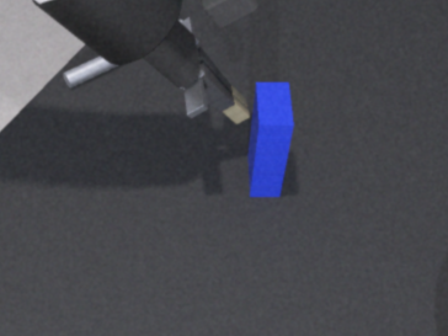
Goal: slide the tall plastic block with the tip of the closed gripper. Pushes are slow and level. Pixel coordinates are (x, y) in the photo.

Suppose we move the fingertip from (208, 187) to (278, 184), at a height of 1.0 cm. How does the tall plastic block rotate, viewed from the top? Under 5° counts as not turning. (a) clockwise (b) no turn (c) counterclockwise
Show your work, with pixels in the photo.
In the photo, it goes mostly right.
The center of mass is at (268, 142). Projected to the push's height, it's at (264, 169).
The push's line passes below the center of mass.
Pushing right, below the center of mass, turns it counterclockwise.
Answer: c
